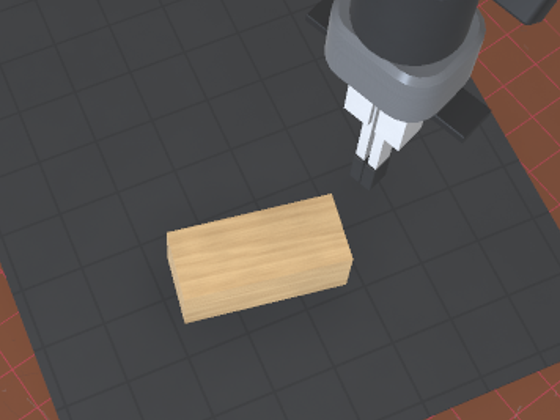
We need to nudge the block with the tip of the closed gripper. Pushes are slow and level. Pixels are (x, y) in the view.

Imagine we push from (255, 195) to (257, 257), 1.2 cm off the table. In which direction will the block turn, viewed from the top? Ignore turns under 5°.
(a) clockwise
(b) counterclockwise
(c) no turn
c

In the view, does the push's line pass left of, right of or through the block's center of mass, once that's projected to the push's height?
Through it

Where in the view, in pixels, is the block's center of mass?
(257, 258)

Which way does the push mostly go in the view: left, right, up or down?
down
